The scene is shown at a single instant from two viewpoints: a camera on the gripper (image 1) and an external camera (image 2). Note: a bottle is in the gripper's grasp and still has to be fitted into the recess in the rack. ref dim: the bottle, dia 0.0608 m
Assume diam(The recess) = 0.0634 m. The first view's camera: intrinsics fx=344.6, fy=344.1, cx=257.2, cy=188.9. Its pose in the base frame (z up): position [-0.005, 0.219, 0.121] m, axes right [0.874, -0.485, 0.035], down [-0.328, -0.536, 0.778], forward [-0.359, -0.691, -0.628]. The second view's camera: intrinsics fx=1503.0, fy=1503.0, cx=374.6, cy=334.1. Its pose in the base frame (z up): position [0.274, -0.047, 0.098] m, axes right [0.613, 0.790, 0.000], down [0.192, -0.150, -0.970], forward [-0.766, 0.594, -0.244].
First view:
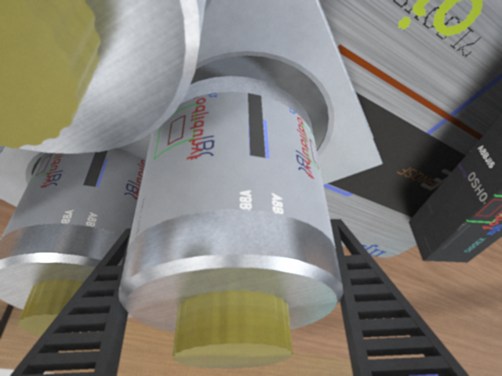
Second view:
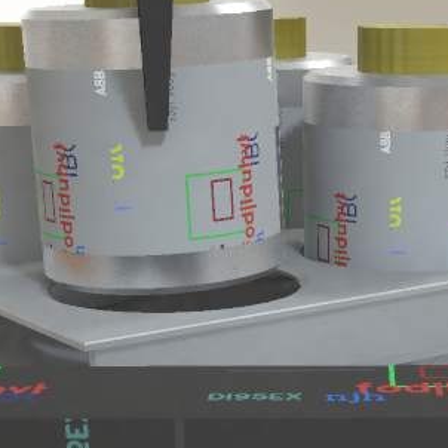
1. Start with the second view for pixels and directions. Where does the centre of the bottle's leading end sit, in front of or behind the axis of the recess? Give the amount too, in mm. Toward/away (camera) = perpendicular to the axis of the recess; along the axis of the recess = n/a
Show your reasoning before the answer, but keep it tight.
The second view: leading end at (166, 269), recess at (175, 282)
The first view: leading end at (234, 140), recess at (247, 132)
Let g be the gap along the axis, d the offset away from the second view's camera, and s the offset to the right in the second view
s ≈ -2.1 mm
In the second view it looks 3.3 mm out along the axis: 0.98 g + 0.21 d = 3.3
In the first view it looks -5.4 mm across the axis (right is positive): -1.0 d + 0.01 s = -5.4
Solving: g = 2.2 mm, d = 5.4 mm
=> behind, 5.4 mm
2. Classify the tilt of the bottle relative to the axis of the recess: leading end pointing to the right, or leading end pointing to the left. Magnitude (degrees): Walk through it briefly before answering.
Leading end at (166, 269)
30 mm back along its center line: (158, 151)
If it were straight, that would be at (162, 151)
The difference has a component of 4.3 px to the left
At about 4.05 px/mm, that's 4.3 / 4.05 = 1.1 mm
Its tail end leans asin(1.1 / 30) = 2° that way, so its leading end points to the right
=> right, 2°
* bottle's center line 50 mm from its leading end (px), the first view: (233, 257)
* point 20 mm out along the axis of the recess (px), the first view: (248, 169)
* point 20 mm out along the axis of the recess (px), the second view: (172, 203)
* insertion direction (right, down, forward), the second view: [0.00, 0.97, 0.24]
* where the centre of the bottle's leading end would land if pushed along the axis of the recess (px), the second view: (166, 278)
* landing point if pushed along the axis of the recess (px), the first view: (234, 136)
